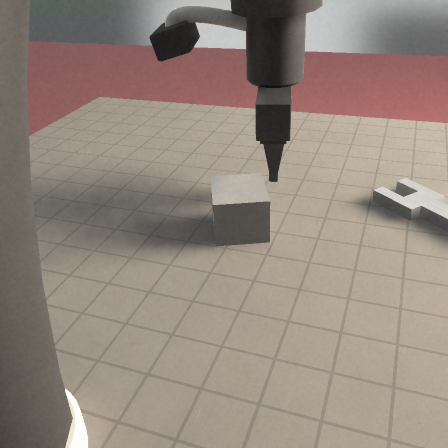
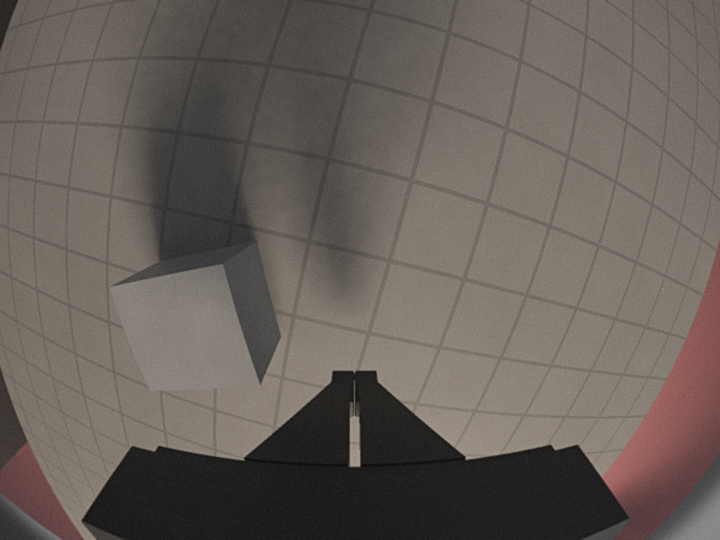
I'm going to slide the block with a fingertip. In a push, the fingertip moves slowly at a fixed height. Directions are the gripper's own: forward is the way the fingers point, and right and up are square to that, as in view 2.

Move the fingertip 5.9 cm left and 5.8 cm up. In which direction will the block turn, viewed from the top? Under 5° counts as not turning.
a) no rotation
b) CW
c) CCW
c

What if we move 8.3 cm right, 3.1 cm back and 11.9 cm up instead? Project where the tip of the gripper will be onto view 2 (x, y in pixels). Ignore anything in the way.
[594, 106]
